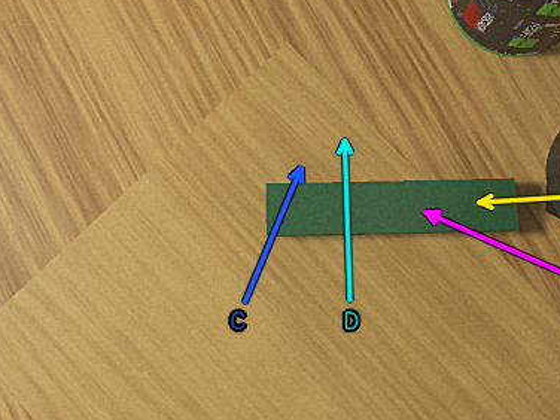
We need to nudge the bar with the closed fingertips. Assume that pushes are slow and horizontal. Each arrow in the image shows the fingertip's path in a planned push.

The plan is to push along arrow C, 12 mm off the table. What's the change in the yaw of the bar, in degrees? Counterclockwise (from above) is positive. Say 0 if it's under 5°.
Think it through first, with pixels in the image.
The push goes from (245, 301) to (300, 168).
In the image, it goes mostly up.
The center of mass is at (389, 207).
The push's line passes left of the center of mass.
Pushing up, left of the center of mass, turns it clockwise.
Answer: -29
